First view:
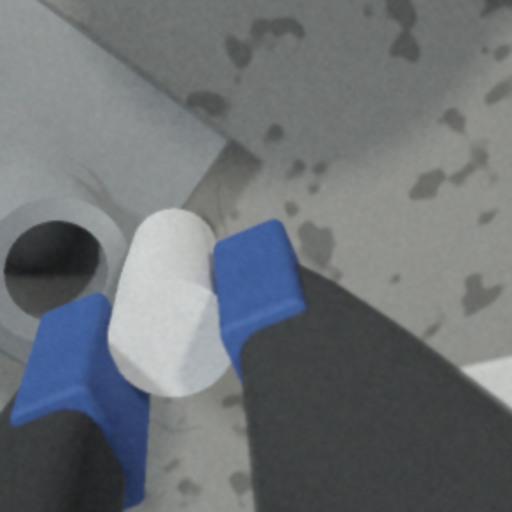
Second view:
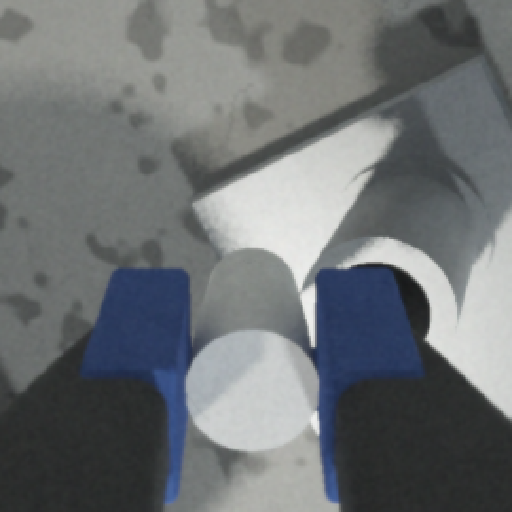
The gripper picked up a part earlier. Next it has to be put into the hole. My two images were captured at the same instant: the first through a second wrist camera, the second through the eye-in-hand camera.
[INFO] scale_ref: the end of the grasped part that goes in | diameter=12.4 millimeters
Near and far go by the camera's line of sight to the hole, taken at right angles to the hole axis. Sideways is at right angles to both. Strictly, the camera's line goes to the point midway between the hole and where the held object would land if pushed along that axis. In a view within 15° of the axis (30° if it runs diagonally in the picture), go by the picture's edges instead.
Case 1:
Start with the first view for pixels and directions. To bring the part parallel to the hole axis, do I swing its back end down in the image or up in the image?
up

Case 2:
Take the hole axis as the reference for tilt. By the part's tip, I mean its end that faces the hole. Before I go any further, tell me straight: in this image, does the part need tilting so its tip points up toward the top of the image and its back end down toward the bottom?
No

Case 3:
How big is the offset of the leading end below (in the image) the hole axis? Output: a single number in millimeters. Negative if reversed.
-3.1

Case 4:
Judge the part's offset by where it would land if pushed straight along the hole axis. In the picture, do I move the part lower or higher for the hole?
Move it lower in the picture.

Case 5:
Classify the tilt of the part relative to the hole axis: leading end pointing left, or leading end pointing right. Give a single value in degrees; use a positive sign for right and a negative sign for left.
13.5

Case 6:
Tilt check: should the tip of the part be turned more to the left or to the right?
left
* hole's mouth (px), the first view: (56,271)
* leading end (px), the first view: (174,249)
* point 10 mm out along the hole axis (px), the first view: (67,292)
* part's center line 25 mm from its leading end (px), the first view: (172,327)
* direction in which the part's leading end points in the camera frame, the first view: [0.00, -0.38, 0.92]
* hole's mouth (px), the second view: (376,313)
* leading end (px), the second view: (252,289)
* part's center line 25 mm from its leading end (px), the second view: (252,378)
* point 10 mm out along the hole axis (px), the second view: (362,345)
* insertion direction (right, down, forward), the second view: [0.25, -0.37, 0.90]
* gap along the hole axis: 4.0 mm
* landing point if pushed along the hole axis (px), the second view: (260,278)
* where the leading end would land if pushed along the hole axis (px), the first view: (167,242)
